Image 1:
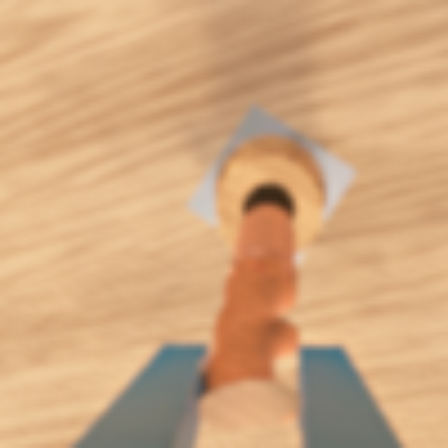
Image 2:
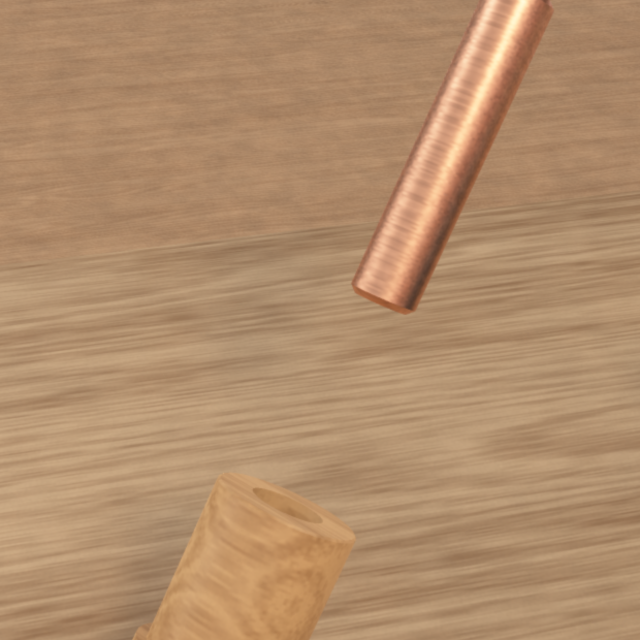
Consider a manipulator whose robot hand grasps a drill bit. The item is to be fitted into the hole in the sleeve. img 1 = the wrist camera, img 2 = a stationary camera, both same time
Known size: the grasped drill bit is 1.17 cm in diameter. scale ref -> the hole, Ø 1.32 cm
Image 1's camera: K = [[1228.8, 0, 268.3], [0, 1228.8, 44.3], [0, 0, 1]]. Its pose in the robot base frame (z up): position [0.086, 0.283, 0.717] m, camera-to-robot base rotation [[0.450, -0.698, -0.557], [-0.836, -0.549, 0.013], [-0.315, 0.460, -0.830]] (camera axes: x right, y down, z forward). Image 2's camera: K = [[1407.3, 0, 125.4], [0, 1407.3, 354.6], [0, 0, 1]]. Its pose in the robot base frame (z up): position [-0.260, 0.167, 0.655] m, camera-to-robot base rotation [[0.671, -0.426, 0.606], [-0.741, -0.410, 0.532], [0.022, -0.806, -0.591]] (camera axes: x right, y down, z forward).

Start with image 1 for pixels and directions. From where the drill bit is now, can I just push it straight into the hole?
Yes. It's lined up and straight, so guide it straight in.
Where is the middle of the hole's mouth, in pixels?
(269, 209)
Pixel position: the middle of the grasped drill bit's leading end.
(266, 233)
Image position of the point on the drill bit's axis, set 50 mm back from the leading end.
(262, 278)
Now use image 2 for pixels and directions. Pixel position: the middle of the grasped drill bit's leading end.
(380, 303)
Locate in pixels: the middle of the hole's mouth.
(287, 505)
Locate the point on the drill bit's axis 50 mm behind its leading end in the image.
(508, 22)
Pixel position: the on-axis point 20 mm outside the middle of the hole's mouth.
(335, 400)
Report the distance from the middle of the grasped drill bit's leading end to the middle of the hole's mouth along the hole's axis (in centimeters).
3.82 cm
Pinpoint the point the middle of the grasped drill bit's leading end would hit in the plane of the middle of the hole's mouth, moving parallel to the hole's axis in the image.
(287, 505)
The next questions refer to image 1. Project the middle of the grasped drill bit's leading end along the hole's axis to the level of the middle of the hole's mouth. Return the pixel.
(269, 209)
